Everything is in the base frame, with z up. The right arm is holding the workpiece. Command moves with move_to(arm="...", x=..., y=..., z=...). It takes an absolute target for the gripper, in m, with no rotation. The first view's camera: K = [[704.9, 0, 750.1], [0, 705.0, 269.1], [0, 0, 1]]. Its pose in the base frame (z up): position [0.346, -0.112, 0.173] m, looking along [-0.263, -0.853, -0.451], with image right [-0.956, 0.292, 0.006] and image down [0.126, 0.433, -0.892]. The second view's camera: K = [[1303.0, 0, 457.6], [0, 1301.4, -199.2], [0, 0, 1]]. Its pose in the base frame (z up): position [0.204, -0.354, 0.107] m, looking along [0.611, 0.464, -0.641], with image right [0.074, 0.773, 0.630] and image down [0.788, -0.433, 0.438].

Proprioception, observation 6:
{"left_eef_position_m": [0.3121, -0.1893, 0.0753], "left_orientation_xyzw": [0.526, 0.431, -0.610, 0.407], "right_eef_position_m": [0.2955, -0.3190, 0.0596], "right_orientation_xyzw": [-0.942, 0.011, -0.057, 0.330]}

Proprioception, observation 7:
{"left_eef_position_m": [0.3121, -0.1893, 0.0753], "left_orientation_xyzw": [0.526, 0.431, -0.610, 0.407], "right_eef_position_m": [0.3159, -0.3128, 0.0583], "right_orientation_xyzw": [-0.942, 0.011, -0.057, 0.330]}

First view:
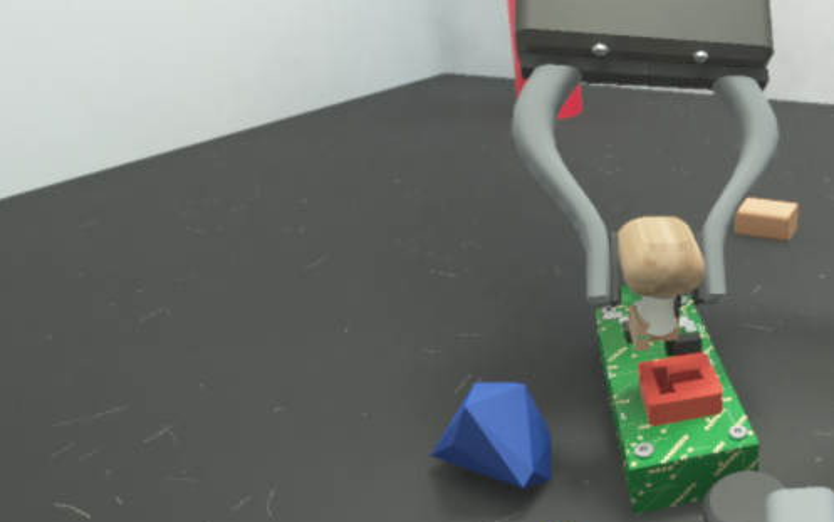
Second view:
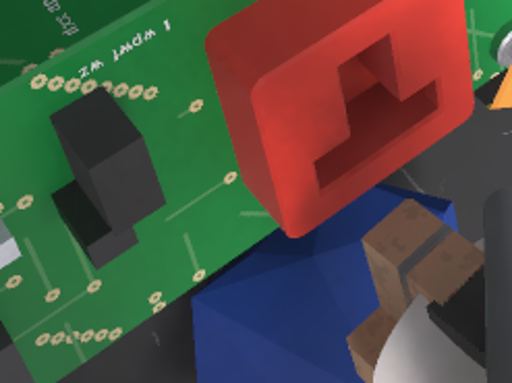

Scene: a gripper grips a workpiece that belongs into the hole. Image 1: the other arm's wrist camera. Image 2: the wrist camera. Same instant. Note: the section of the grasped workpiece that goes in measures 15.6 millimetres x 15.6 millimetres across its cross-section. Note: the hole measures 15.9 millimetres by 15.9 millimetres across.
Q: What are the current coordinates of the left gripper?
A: [0.3121, -0.1893, 0.0753]

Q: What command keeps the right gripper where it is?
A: move_to(arm="right", x=0.3159, y=-0.3128, z=0.0583)

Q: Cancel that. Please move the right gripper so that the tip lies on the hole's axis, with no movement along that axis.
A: move_to(arm="right", x=0.3094, y=-0.3050, z=0.0583)
